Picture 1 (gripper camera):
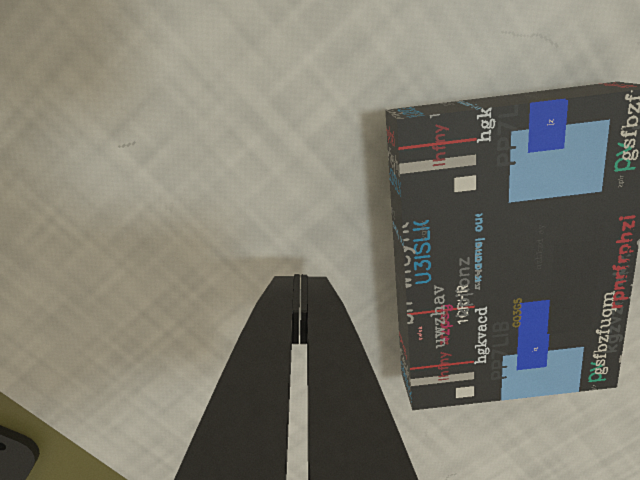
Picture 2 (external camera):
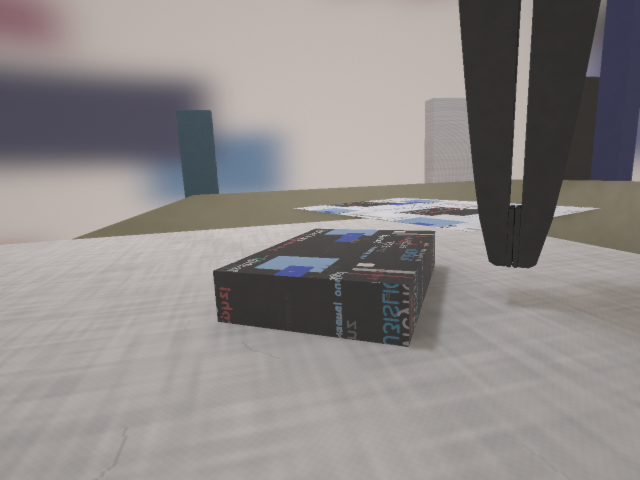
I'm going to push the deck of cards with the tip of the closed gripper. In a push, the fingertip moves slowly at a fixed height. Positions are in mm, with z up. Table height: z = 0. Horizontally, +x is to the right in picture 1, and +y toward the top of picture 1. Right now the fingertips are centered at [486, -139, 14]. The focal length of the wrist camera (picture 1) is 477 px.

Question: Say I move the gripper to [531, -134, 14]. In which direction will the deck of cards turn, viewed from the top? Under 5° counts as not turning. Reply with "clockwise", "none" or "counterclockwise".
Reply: none

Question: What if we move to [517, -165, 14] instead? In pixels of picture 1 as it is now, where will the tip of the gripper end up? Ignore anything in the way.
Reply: [401, 360]
